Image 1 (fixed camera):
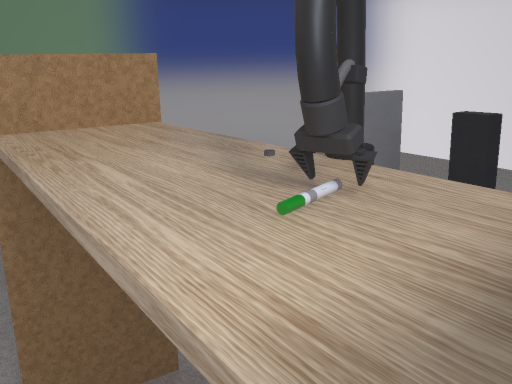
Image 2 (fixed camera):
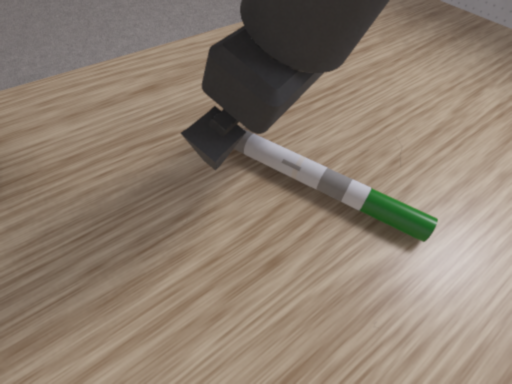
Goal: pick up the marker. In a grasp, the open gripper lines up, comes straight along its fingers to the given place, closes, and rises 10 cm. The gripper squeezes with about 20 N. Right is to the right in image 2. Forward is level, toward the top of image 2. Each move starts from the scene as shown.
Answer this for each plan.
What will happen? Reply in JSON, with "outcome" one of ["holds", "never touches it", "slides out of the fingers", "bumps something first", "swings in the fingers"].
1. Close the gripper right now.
{"outcome": "slides out of the fingers"}
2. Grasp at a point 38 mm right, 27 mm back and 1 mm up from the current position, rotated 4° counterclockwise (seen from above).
{"outcome": "slides out of the fingers"}
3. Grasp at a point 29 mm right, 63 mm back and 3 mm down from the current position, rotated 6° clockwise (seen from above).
{"outcome": "bumps something first"}
